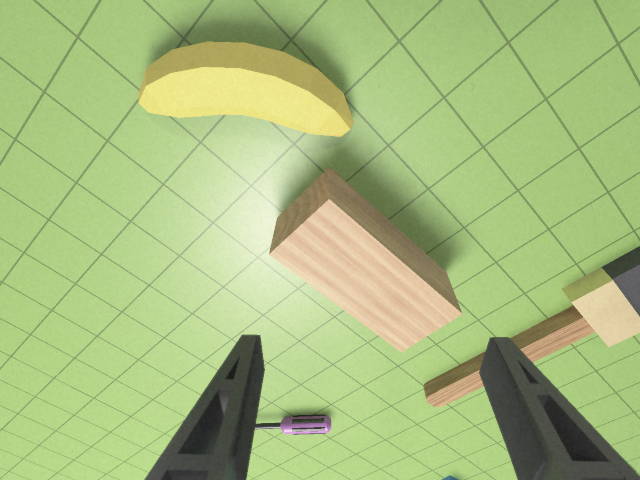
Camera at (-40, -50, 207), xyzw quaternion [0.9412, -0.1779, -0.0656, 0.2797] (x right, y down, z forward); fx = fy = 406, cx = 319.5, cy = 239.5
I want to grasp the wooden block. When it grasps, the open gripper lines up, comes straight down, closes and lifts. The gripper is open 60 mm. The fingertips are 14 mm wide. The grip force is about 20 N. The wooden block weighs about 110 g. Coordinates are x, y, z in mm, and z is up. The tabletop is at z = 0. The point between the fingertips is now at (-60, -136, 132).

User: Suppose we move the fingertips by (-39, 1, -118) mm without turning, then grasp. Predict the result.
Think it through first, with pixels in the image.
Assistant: Open fingertips: (228, 195) and (340, 195)
Their height above the table: 14 mm
Way in: a finger hits the wooden block at (341, 209).
Answer: A finger hits the wooden block on the way in.

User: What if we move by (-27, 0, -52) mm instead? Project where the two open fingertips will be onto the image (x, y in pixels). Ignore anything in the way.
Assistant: (221, 265) and (373, 266)

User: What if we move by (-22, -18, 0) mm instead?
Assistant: (223, 407) and (419, 410)

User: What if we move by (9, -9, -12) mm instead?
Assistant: (306, 333) and (505, 335)

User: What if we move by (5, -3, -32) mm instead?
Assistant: (292, 281) and (470, 282)
